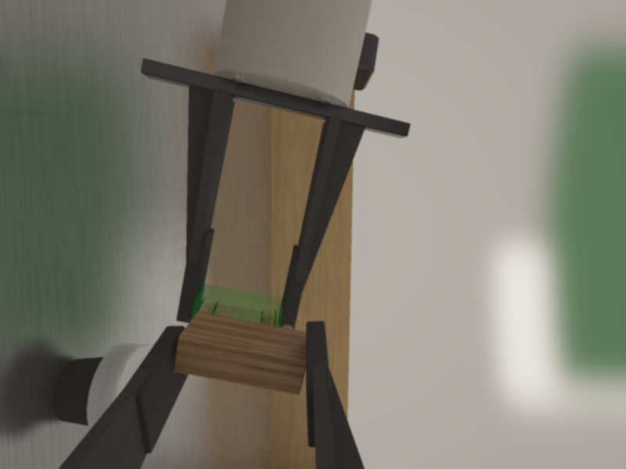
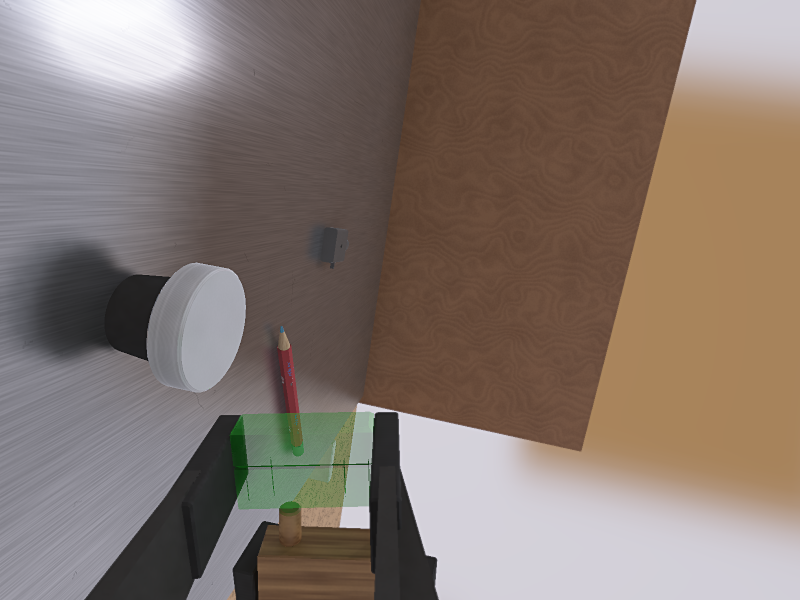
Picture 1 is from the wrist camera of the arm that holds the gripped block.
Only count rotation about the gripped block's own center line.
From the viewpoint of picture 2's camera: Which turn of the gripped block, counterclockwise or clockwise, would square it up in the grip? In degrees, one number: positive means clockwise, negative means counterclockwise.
14

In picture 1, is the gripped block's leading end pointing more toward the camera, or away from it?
away

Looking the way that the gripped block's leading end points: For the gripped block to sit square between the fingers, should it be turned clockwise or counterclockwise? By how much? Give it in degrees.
14° counterclockwise

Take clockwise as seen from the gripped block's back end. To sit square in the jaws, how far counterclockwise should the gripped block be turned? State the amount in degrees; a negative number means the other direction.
14
